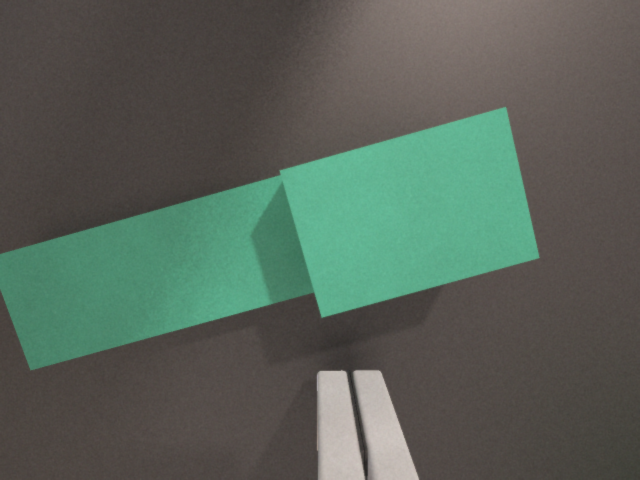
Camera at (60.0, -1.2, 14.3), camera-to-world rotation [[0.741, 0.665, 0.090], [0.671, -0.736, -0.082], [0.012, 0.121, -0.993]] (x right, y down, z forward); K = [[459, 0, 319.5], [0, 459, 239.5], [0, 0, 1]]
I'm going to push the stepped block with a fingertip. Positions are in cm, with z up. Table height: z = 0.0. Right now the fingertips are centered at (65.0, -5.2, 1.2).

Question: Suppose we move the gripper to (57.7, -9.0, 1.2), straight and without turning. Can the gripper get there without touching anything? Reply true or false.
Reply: false
